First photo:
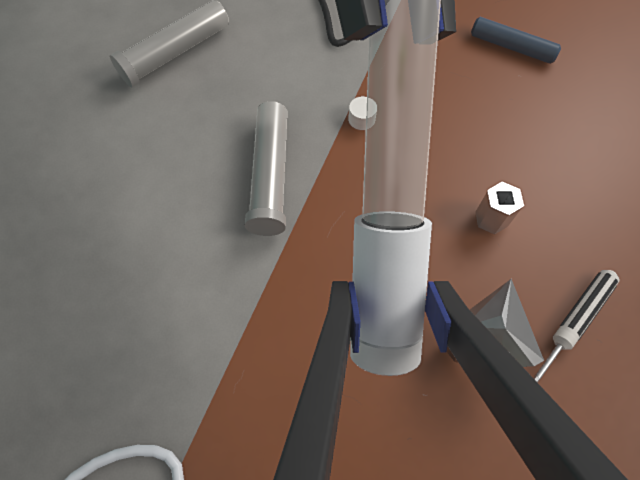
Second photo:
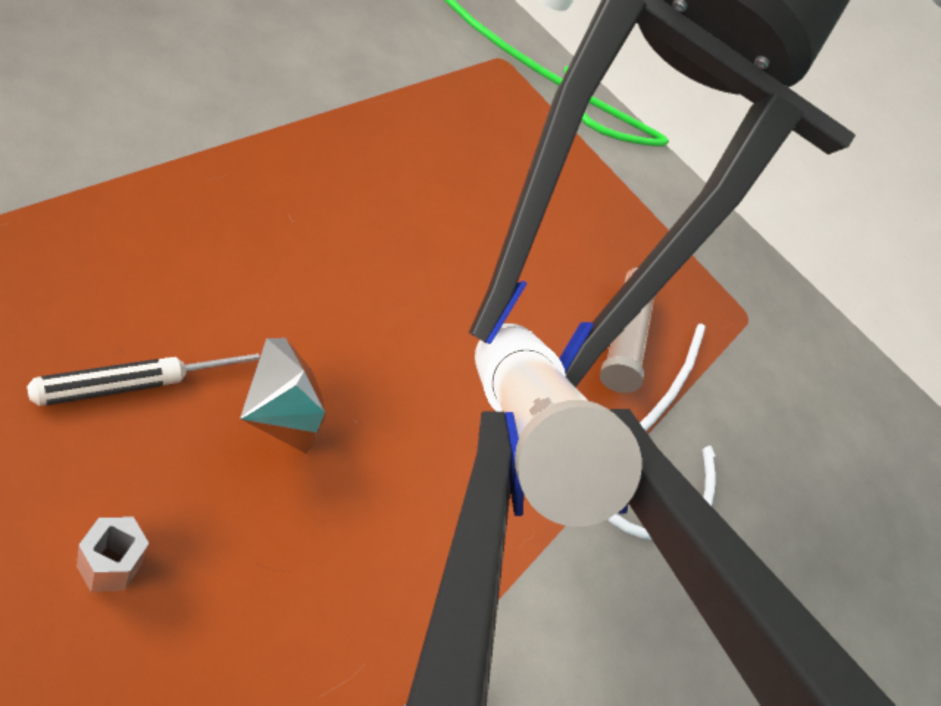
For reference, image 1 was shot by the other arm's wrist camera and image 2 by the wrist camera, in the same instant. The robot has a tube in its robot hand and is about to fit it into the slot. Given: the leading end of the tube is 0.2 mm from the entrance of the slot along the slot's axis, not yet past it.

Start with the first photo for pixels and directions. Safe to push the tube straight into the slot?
Yes. It's lined up and straight, so push it straight in.
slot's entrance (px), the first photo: (392, 221)
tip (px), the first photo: (392, 220)
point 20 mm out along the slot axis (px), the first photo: (396, 161)
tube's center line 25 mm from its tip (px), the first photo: (397, 144)
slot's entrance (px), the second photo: (525, 382)
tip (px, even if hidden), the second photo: (525, 382)
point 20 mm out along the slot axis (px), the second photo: (533, 395)
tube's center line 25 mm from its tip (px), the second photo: (536, 399)
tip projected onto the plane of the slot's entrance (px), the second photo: (525, 382)
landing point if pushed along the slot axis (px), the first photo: (392, 221)
